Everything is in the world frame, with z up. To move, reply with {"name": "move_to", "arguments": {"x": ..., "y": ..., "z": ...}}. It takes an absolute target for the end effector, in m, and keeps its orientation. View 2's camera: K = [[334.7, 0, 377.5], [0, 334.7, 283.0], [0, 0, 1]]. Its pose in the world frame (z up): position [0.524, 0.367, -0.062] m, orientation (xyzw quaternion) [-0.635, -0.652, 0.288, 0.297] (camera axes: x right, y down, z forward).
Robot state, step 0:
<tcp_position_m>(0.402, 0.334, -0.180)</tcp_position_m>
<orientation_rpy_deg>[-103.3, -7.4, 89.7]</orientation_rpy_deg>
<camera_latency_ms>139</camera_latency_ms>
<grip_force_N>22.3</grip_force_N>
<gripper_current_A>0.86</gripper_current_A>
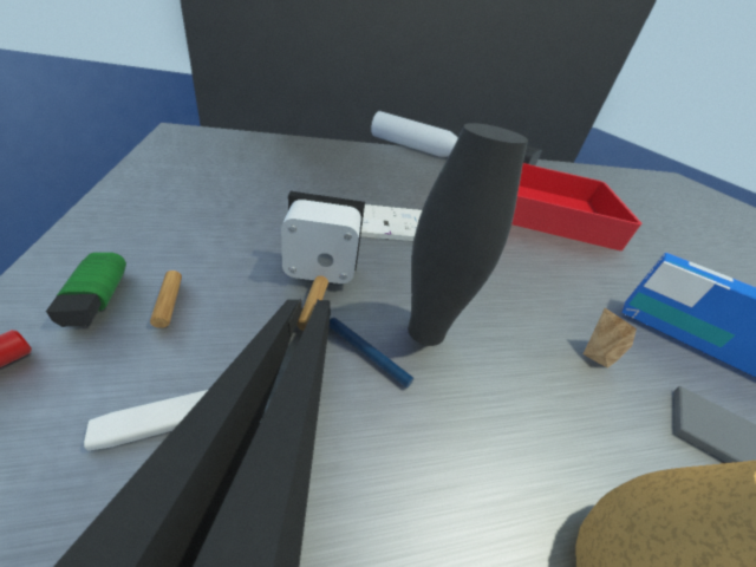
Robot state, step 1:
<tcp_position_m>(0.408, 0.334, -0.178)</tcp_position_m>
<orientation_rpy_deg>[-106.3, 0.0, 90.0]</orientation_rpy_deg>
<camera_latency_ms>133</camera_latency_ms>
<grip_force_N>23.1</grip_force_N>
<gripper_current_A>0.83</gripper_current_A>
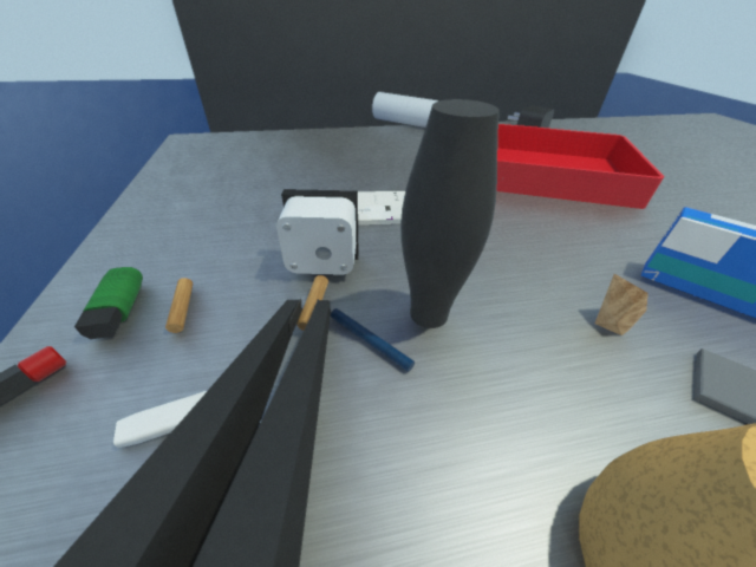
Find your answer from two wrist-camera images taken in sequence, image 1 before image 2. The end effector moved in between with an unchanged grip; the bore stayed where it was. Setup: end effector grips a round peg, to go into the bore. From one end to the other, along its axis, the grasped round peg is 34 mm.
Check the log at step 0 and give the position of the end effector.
(0.402, 0.334, -0.180)
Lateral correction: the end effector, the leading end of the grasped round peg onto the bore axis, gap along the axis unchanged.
{"name": "move_to", "arguments": {"x": 0.408, "y": 0.335, "z": -0.165}}
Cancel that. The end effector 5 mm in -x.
{"name": "move_to", "arguments": {"x": 0.403, "y": 0.334, "z": -0.178}}
